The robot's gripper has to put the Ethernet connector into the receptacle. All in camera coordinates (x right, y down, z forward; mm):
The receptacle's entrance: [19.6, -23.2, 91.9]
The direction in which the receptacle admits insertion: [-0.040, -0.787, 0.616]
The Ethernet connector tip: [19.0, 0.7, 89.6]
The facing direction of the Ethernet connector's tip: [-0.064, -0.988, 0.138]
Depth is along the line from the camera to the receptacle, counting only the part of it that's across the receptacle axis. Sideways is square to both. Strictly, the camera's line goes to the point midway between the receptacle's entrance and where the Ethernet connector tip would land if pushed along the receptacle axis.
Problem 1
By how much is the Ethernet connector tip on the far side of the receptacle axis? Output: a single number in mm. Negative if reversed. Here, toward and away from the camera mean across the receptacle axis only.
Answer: 11.9
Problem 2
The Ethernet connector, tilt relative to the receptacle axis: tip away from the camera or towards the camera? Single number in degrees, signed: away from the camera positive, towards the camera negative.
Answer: -29
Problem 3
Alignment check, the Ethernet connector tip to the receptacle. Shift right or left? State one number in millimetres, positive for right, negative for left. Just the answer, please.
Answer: 5.4
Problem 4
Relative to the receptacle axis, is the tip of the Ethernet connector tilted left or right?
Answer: Right
